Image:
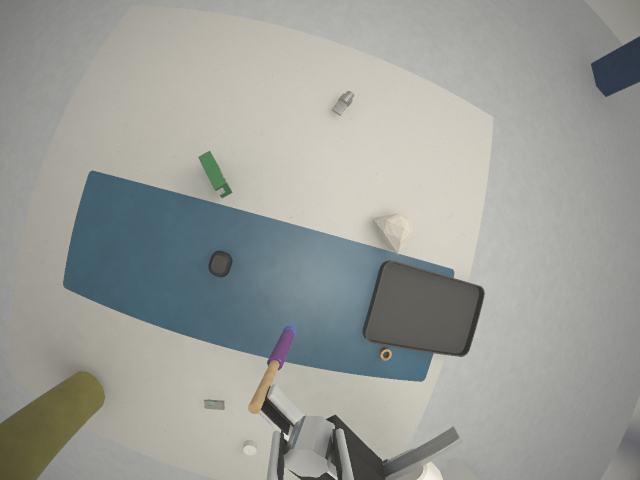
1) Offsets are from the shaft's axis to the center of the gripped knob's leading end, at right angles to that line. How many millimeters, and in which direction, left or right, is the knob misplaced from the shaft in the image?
27.5 mm, right
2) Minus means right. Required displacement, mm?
27.5 mm
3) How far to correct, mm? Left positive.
27.5 mm
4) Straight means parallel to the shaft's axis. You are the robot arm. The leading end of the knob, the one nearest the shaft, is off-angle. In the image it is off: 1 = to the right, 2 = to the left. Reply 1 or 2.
1
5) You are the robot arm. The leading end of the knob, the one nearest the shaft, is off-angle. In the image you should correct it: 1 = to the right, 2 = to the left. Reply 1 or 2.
2
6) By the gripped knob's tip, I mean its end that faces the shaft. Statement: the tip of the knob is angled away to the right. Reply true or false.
true
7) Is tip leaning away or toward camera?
toward
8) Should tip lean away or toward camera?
away
